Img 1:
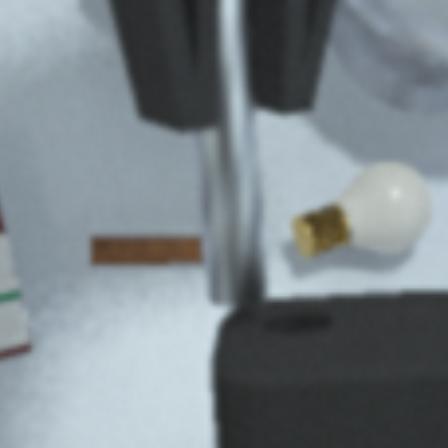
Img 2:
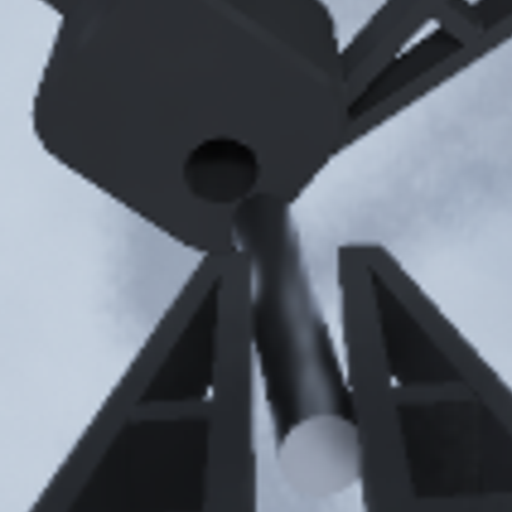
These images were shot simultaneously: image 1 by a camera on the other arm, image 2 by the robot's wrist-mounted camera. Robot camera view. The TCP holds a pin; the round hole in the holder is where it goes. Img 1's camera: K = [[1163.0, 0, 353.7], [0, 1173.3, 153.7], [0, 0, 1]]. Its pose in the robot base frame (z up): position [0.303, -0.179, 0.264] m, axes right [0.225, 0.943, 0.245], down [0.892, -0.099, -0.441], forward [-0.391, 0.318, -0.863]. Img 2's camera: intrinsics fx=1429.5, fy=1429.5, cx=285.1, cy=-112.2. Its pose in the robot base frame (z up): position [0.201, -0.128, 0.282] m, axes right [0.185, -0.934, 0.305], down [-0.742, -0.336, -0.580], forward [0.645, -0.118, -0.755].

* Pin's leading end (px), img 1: (238, 293)
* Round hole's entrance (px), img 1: (296, 320)
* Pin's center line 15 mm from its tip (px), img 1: (226, 151)
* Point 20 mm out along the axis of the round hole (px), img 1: (286, 123)
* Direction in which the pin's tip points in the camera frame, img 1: [0.04, 0.95, 0.32]
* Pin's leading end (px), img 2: (262, 223)
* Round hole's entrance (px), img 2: (221, 172)
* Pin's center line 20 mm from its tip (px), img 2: (286, 314)
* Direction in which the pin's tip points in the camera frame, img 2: [-0.12, -0.16, 0.98]
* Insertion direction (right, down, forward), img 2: [-0.03, -0.27, 0.96]
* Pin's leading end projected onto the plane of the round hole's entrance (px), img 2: (262, 209)
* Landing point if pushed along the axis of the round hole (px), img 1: (239, 321)
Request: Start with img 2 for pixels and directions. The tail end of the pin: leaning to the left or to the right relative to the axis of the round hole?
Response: Right
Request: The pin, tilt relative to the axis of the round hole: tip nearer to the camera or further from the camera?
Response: Further
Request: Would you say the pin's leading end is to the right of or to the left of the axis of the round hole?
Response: Right
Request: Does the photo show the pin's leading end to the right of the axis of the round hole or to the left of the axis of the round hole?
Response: Right
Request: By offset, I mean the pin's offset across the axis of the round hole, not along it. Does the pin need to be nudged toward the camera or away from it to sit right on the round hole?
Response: Toward it
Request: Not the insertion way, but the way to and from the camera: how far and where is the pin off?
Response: 4.1 mm too far from the camera
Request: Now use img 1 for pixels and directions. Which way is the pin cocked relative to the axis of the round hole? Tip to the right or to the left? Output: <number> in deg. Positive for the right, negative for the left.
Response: 1
